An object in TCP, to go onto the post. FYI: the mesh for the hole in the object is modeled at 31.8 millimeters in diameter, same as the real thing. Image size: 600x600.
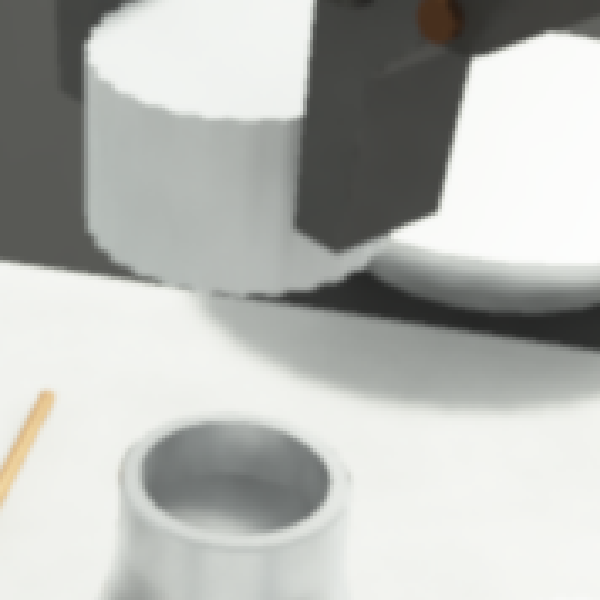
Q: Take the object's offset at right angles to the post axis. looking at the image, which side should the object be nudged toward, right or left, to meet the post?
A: right
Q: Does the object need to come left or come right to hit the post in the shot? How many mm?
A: Right, 1.8 mm
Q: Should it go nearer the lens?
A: Yes
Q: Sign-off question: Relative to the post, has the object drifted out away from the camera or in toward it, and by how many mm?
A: Out away from the camera, 1.1 mm
